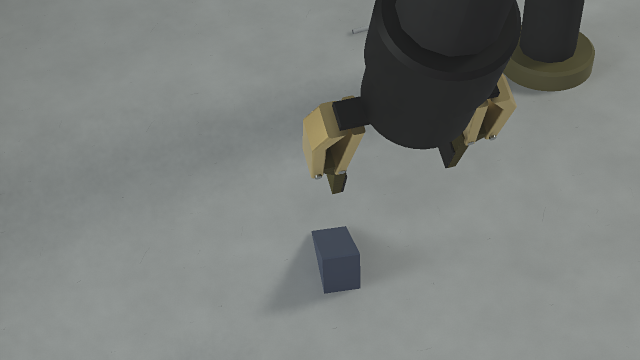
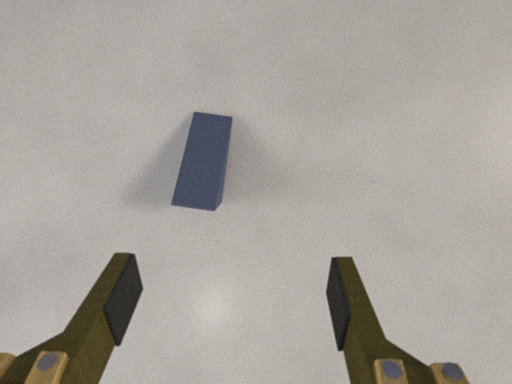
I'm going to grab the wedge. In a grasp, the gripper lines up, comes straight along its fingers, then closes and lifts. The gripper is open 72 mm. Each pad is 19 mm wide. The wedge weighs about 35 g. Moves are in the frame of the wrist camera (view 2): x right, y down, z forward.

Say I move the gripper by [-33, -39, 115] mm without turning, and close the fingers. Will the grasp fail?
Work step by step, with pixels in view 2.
Open fingertips: [149, 180] and [248, 181]
Their height above the table: 10 mm
Way in: clear.
The fingers overlap it by 34 mm from their tips.
Width at the pads: 30 mm
Once gripped, the pads press on it head-on.
Weight: about 35 g
Center of mass: [203, 171]
The pads can hold that.
Answer: No

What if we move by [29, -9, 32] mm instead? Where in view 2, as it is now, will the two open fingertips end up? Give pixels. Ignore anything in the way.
[224, 236] and [375, 238]

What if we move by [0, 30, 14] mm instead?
[151, 334] and [321, 338]

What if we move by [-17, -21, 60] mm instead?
[147, 209] and [274, 211]

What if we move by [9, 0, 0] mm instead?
[161, 271] and [350, 274]
